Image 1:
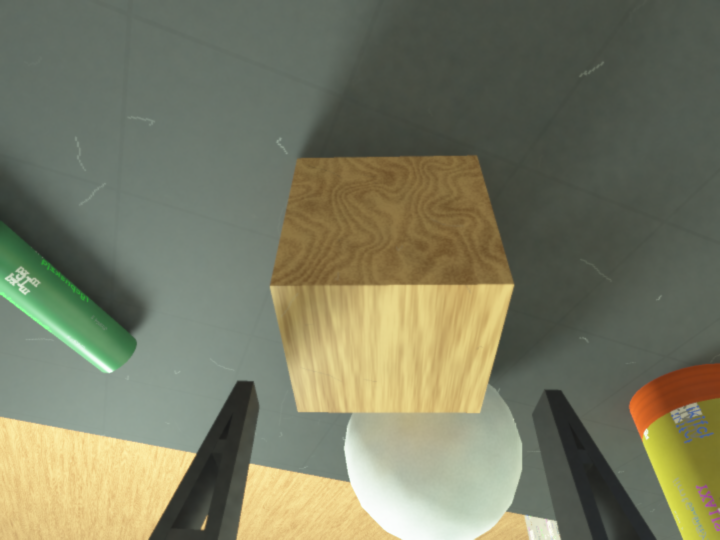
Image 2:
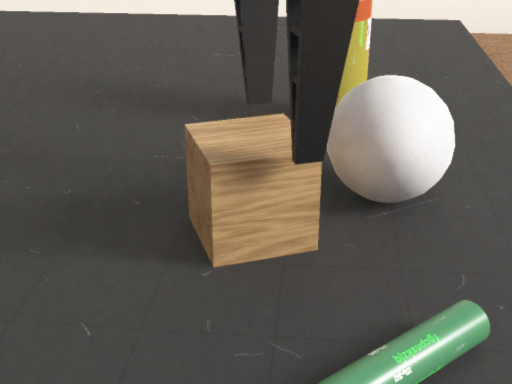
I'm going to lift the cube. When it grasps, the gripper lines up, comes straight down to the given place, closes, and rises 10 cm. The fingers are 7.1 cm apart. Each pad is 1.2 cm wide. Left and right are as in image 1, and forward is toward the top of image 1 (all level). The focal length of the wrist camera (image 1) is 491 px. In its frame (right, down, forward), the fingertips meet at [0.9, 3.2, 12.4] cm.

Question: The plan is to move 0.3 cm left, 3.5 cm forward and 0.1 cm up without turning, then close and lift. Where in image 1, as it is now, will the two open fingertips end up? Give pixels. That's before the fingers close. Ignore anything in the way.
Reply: [214, 304] and [565, 314]

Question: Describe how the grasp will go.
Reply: The fingers miss it, and close on air.
